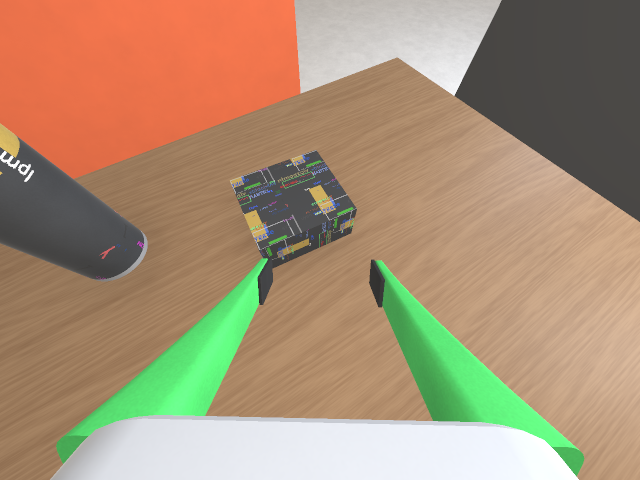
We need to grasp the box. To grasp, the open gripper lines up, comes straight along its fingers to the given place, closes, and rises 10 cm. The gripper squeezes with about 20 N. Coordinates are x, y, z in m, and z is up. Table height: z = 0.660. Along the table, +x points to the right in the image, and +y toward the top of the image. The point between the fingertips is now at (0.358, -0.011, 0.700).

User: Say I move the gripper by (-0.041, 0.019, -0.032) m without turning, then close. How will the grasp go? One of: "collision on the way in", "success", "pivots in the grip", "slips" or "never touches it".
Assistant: slips

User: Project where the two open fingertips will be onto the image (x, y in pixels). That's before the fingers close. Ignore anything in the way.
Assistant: (231, 261) and (310, 263)

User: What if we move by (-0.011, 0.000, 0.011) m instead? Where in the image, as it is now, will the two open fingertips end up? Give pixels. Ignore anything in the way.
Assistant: (252, 263) and (356, 265)
